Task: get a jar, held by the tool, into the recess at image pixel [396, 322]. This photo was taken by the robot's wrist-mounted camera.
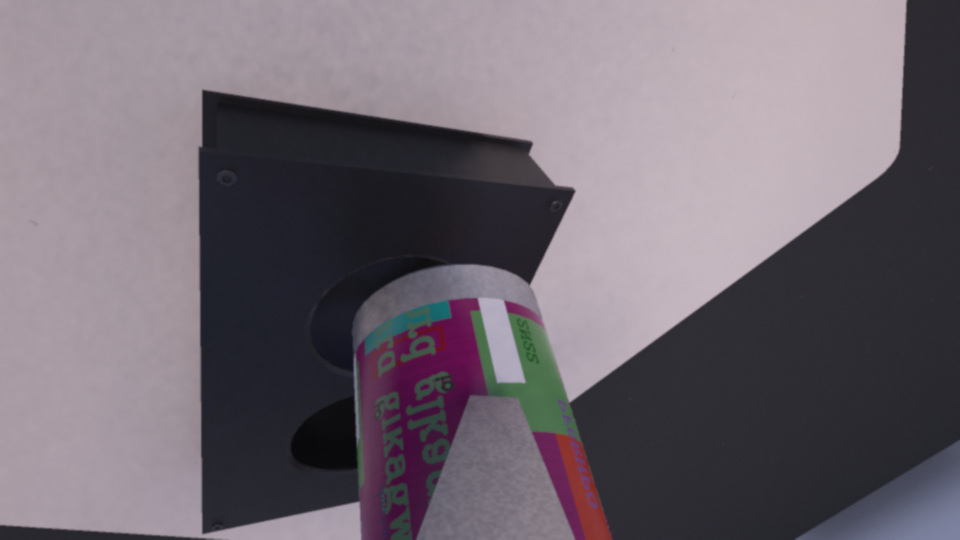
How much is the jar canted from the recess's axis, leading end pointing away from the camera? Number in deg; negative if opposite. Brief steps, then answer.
Leading end at (446, 317)
20 mm back along its center line: (458, 385)
If it were straight, that would be at (471, 376)
The difference has a component of 5.6 px further from the camera
At about 2.27 px/mm, that's 5.6 / 2.27 = 2.5 mm
Its tail end leans asin(2.5 / 20) = 7° that way, so its leading end points nearer to the camera
=> -7
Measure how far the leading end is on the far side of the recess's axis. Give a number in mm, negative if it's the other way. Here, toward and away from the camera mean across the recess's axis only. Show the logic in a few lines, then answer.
Leading end at (446, 317), recess at (396, 322)
Gap along the axis ≈ 23.9 mm
Pushed straight in, it lands at (421, 260)
Its miss has a component of 48.9 px nearer to the camera
Scale that way ≈ 2.22 px/mm
Offset = 48.9 / 2.22 = 22.0 mm
=> -22.0
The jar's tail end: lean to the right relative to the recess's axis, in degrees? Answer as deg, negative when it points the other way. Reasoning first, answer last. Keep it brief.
Leading end at (446, 317)
20 mm back along its center line: (458, 385)
If it were straight, that would be at (471, 376)
The difference has a component of 15.7 px to the left
At about 4.17 px/mm, that's 15.7 / 4.17 = 3.8 mm
Its tail end leans asin(3.8 / 20) = 11° that way, so its leading end points to the right
=> -11
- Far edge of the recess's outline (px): (415, 366)
